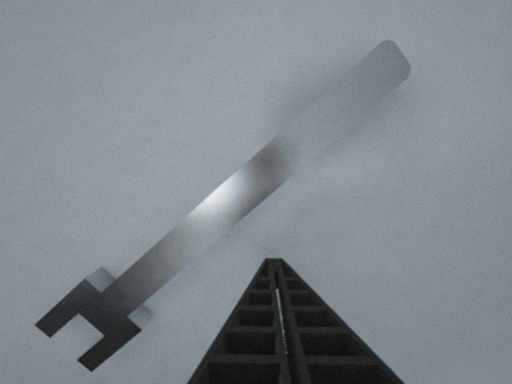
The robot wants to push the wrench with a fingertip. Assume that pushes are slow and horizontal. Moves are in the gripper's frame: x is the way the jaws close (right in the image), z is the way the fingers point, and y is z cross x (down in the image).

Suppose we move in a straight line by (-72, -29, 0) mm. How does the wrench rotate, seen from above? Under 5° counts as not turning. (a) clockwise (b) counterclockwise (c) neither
c
